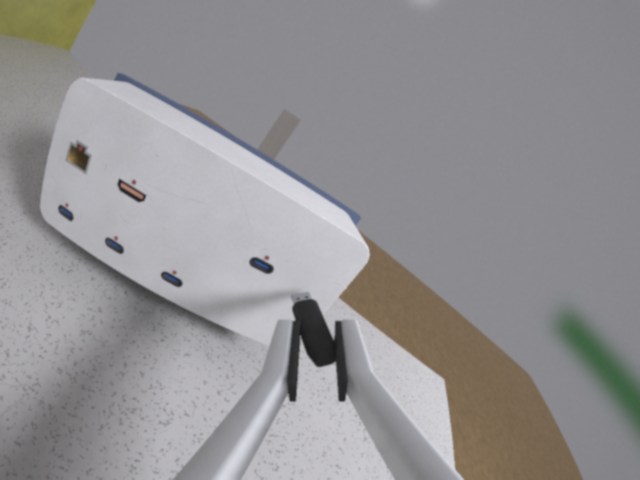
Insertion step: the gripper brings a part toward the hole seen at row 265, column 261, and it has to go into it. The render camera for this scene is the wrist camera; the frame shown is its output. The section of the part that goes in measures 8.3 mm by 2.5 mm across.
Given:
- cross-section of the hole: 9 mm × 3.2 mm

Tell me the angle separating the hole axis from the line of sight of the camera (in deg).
31
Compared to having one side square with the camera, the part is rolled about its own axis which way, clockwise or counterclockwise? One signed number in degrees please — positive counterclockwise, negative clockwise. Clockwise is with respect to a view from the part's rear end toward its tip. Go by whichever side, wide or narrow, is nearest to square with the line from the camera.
-14
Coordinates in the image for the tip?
(300, 294)
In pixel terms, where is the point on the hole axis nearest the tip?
(261, 268)
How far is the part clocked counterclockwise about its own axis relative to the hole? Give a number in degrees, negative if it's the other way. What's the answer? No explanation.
35
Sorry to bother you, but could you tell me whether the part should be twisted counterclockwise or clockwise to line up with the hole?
Clockwise
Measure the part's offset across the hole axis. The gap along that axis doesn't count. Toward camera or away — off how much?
13.1 mm away from the camera.
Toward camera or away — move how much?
13.1 mm toward the camera.
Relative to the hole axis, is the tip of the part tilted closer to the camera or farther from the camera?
closer
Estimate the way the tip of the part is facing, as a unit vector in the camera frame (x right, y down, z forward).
[-0.29, -0.50, 0.81]
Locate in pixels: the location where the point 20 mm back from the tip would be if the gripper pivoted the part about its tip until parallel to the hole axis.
(303, 327)
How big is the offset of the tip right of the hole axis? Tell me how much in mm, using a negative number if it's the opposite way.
15.9
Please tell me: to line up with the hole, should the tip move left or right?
left
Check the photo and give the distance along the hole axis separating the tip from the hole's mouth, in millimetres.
2.2
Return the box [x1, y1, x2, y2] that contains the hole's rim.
[251, 259, 271, 272]
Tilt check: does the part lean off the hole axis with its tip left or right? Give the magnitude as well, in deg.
10 deg left
